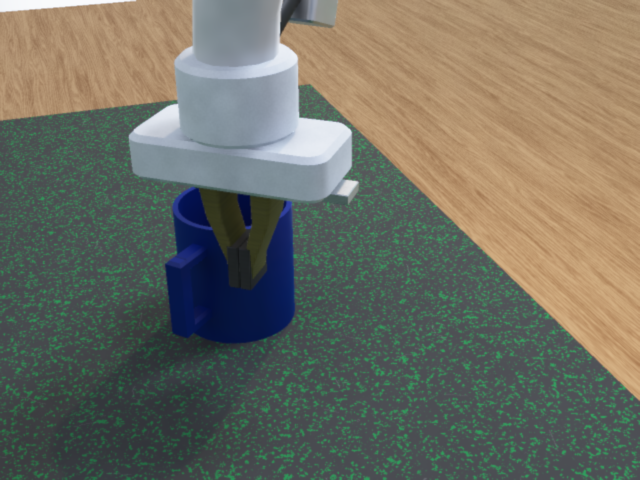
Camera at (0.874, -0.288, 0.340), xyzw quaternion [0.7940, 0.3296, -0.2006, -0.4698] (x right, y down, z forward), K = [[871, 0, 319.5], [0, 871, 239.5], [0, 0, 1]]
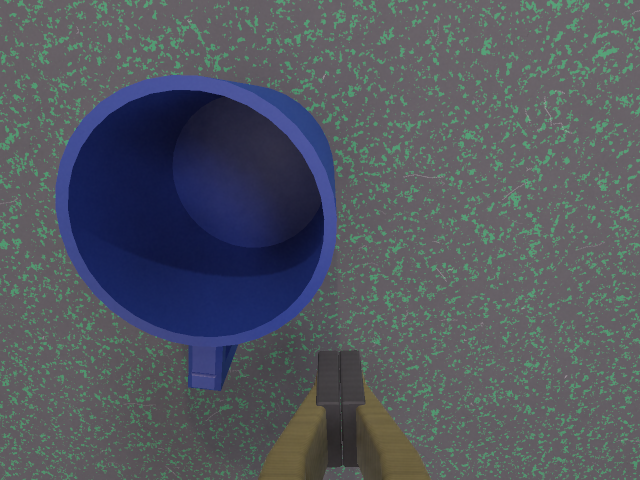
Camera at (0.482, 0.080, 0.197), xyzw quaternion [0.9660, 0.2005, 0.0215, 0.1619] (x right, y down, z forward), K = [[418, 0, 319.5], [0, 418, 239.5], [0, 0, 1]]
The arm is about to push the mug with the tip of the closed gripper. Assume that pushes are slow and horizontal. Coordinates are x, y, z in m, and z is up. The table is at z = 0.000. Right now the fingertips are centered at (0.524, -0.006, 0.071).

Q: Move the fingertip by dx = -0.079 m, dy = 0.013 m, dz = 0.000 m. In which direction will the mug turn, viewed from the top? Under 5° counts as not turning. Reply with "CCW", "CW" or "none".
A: CW
